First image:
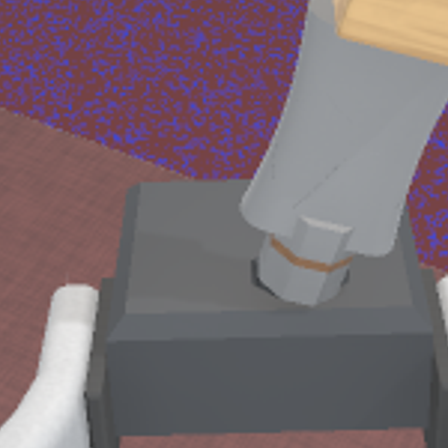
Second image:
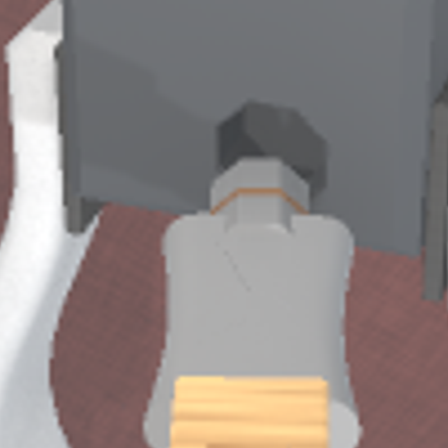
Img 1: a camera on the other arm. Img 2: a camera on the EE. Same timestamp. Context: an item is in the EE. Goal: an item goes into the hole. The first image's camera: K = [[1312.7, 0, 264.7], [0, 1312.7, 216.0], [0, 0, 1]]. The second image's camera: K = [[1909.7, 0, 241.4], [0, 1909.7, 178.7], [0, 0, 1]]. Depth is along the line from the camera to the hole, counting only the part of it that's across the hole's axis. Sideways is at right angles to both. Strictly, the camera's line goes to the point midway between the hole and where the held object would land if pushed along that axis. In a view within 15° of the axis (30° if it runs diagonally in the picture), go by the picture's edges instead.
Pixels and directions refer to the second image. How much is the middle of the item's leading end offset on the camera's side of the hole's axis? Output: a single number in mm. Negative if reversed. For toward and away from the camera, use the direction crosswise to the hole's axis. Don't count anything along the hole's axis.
-4
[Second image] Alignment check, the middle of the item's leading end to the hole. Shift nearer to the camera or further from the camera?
nearer
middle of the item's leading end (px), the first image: (296, 278)
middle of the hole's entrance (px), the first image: (299, 270)
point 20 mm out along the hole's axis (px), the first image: (298, 124)
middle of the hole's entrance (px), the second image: (270, 156)
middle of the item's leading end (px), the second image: (260, 197)
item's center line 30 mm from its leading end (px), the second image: (253, 395)
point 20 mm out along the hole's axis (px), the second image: (202, 260)
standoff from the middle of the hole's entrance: 2 mm
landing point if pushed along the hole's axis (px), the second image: (265, 189)
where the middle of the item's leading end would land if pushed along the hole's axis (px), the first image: (296, 289)
